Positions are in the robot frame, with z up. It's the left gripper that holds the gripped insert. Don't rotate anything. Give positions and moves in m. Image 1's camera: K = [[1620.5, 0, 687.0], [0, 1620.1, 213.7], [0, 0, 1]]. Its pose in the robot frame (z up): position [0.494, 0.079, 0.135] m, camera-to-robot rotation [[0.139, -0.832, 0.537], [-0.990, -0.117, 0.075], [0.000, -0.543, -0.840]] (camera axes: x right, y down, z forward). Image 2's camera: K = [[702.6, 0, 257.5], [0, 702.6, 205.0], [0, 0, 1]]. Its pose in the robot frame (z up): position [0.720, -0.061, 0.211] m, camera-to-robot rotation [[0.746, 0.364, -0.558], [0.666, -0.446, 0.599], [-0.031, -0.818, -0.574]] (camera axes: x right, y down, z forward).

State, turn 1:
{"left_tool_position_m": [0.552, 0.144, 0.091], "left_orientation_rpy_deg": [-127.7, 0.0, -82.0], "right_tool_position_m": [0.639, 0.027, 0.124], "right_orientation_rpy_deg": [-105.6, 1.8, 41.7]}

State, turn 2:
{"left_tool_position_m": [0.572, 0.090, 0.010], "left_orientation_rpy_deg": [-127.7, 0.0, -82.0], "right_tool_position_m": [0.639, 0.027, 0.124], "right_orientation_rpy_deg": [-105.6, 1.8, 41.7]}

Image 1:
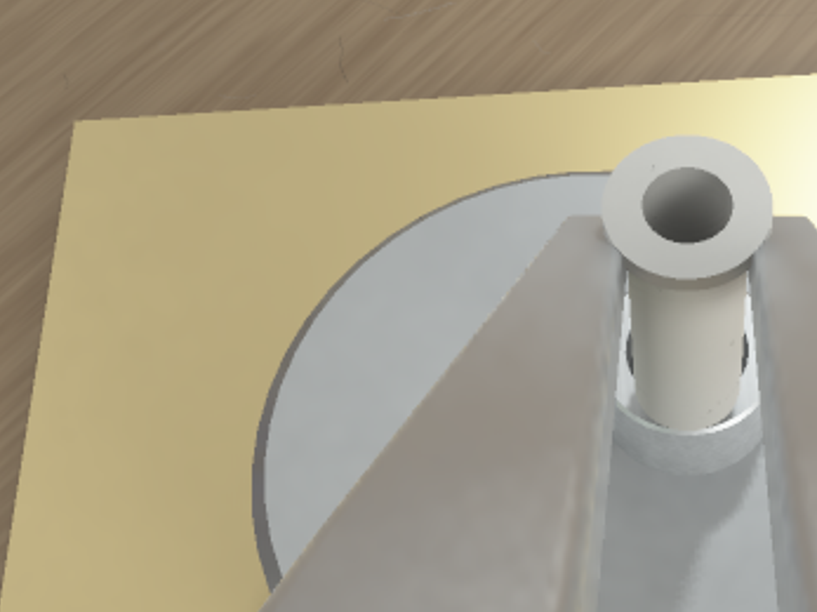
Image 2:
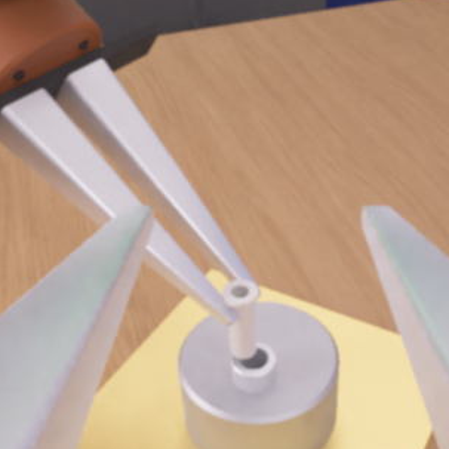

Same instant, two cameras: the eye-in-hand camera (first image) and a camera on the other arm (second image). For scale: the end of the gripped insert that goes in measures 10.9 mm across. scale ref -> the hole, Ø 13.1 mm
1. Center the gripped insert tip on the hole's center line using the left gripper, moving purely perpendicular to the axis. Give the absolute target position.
[0.577, 0.091, 0.010]
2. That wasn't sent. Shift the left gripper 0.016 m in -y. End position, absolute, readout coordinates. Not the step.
[0.572, 0.074, 0.010]
